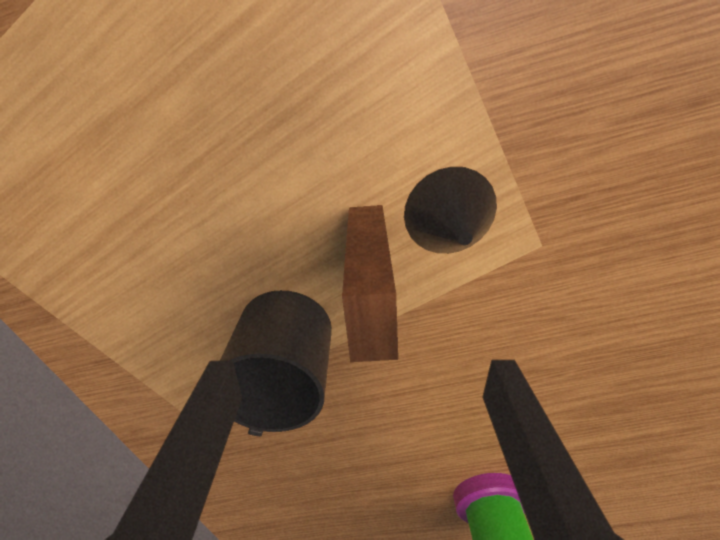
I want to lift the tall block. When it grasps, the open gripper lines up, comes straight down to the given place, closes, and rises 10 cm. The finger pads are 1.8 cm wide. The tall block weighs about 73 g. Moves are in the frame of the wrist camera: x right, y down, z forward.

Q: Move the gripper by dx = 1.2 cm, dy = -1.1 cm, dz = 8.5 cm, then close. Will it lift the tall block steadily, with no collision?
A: Yes

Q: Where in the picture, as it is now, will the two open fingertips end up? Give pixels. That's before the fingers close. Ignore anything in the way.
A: (311, 315) and (454, 314)

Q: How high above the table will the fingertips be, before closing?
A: 9.2 cm

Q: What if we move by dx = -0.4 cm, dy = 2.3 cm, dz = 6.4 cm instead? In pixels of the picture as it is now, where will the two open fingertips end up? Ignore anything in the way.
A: (273, 387) and (433, 386)

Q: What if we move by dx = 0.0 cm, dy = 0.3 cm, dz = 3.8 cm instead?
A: (268, 360) and (455, 360)

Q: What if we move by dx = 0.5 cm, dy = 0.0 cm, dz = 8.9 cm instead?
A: (298, 332) and (439, 331)

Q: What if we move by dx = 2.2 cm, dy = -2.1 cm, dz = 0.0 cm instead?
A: (305, 315) and (554, 314)
